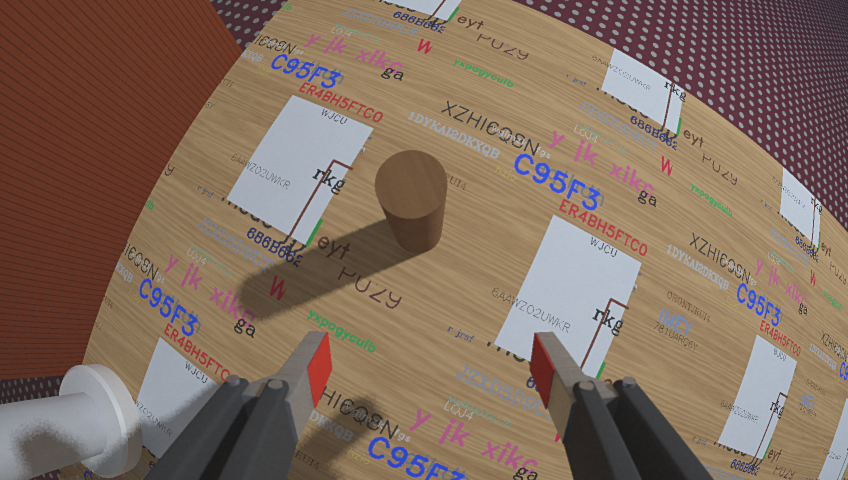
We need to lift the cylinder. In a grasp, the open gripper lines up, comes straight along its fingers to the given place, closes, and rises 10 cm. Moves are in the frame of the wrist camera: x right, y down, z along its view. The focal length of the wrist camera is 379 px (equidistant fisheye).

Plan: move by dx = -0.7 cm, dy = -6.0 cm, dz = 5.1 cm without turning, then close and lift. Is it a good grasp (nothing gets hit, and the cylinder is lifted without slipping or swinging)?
Yes.

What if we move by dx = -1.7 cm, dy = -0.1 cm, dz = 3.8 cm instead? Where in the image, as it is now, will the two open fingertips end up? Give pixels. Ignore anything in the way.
[316, 326] and [478, 328]

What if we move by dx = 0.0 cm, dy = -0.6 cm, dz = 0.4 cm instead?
[332, 333] and [529, 334]

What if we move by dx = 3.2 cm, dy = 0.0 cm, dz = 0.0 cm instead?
[410, 353] and [602, 346]

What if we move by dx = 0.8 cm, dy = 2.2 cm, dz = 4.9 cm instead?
[369, 363] and [519, 363]

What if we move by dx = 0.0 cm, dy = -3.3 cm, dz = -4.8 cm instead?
[284, 283] and [584, 284]

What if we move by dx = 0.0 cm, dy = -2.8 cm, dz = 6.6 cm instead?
[357, 269] and [501, 269]

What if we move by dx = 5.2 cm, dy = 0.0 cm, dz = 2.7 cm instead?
[454, 335] and [613, 329]

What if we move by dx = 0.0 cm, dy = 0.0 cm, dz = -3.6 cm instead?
[304, 382] and [561, 382]
